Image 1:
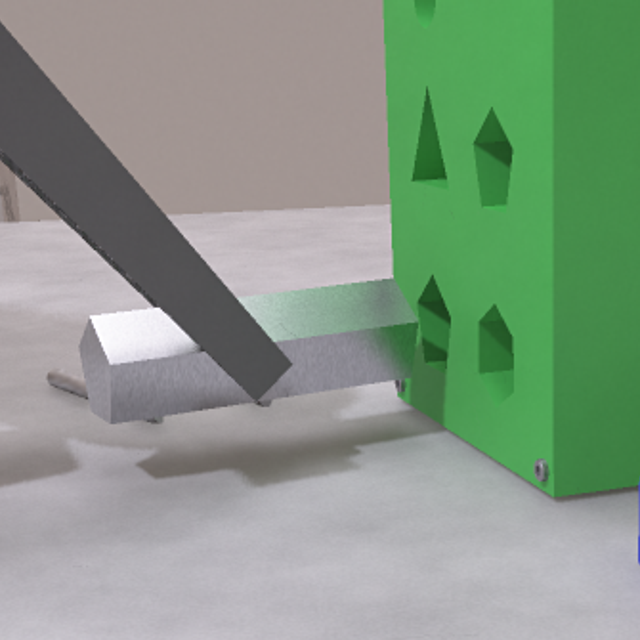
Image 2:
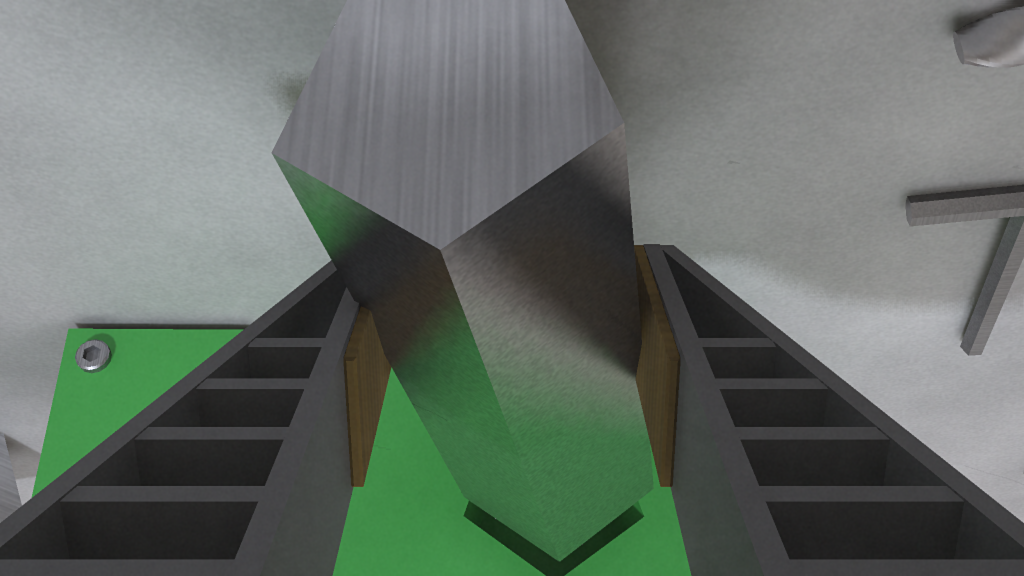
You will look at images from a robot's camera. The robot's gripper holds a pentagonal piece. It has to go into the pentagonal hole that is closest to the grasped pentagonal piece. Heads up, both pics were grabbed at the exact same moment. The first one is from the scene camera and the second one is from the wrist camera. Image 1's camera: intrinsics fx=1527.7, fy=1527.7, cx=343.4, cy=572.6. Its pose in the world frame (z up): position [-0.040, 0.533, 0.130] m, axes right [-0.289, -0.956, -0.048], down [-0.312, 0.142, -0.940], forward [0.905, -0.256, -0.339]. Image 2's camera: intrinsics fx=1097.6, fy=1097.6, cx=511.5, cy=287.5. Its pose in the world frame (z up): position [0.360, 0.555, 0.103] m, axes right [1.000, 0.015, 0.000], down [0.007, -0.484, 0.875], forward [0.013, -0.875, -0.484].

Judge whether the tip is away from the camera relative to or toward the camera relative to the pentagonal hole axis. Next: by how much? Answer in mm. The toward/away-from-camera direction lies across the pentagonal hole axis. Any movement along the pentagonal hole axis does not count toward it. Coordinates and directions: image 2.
0.0 mm

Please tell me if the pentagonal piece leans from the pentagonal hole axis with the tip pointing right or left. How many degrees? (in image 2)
Right, 9°

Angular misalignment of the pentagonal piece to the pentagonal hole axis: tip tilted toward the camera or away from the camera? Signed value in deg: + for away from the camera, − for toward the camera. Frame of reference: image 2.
1

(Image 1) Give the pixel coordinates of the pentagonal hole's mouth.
(434, 326)

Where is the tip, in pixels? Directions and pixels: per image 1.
(395, 330)

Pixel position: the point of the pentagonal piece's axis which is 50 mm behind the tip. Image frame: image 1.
(231, 353)

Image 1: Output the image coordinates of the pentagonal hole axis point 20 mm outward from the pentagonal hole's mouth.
(367, 333)

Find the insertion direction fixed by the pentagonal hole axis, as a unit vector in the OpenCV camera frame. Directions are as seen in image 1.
[0.96, -0.14, 0.26]

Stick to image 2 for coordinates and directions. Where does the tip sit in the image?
(557, 463)

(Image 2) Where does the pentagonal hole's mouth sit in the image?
(553, 488)

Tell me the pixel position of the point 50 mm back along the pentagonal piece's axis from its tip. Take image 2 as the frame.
(511, 310)

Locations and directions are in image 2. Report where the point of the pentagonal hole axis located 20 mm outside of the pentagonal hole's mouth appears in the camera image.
(560, 442)

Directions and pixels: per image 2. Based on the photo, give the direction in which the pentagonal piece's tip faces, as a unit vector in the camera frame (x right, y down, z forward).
[0.14, 0.48, 0.87]

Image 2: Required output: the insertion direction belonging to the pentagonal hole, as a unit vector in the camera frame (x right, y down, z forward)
[-0.01, 0.48, 0.88]

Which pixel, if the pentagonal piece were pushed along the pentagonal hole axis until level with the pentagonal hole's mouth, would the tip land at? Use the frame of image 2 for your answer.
(553, 488)

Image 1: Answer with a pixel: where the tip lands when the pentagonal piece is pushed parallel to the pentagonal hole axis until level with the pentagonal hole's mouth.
(434, 326)
